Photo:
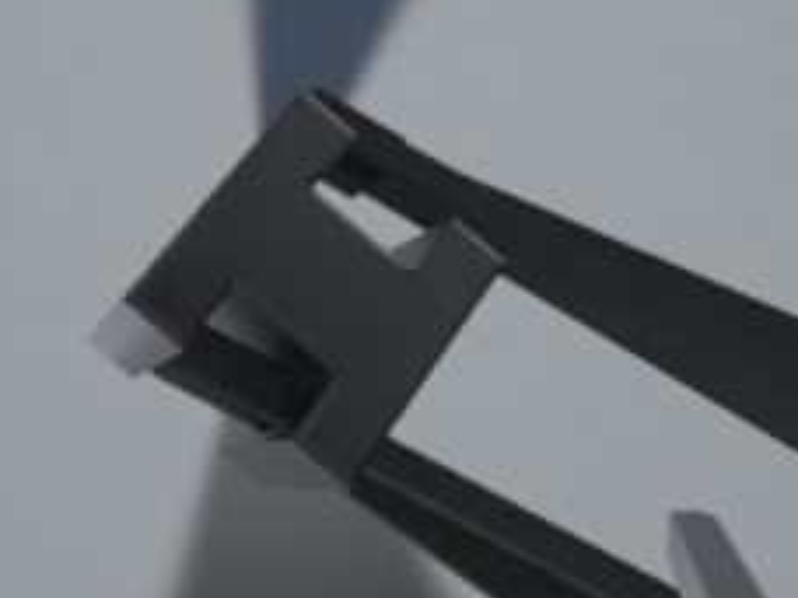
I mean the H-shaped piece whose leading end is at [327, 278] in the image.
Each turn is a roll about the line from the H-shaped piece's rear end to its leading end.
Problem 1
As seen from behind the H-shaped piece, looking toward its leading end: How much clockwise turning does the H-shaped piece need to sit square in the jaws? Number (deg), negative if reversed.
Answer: 11.7
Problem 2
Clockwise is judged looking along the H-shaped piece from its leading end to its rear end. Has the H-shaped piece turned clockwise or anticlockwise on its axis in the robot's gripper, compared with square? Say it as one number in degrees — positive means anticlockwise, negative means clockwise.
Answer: -11.7
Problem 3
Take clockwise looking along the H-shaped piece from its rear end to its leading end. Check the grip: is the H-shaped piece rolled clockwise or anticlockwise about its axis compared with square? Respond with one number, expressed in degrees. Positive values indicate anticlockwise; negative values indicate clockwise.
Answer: 11.7
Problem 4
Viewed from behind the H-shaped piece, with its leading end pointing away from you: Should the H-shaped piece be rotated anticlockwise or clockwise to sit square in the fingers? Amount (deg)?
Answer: clockwise, 11.7°
